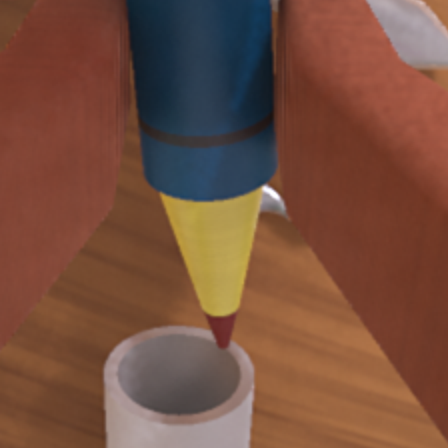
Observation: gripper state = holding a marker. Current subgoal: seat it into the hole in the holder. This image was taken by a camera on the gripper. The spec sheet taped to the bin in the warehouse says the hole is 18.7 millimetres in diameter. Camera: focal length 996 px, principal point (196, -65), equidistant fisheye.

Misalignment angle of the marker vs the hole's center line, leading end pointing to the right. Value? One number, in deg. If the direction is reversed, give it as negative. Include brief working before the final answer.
Leading end at (223, 345)
50 mm back along its center line: (201, 39)
If it were straight, that would be at (236, 38)
The difference has a component of 35.3 px to the left
At about 8.02 px/mm, that's 35.3 / 8.02 = 4.4 mm
Its back end leans asin(4.4 / 50) = 5° that way, so its leading end points to the right
Answer: 5

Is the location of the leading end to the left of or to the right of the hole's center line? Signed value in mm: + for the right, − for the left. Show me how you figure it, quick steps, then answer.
Leading end at (223, 345), hole at (179, 373)
Gap along the axis ≈ 5.7 mm
Pushed straight in, it lands at (222, 372)
Its miss has a component of 42.9 px to the right
Scale that way ≈ 6.63 px/mm
Offset = 42.9 / 6.63 = 6.5 mm
Answer: 6.5

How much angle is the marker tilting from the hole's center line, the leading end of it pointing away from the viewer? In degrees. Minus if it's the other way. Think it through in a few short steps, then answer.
Leading end at (223, 345)
50 mm back along its center line: (201, 39)
If it were straight, that would be at (236, 38)
The difference has a component of 0.6 px toward the viewer
At about 3.2 px/mm, that's 0.6 / 3.2 = 0.2 mm
Its back end leans asin(0.2 / 50) = 0° that way
Answer: 0

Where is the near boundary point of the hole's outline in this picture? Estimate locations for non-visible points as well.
(176, 415)

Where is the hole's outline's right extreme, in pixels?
(240, 374)

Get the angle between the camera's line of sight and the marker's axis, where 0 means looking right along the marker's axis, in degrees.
49

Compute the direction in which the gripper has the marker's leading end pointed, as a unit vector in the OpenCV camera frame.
[0.07, 0.95, 0.30]
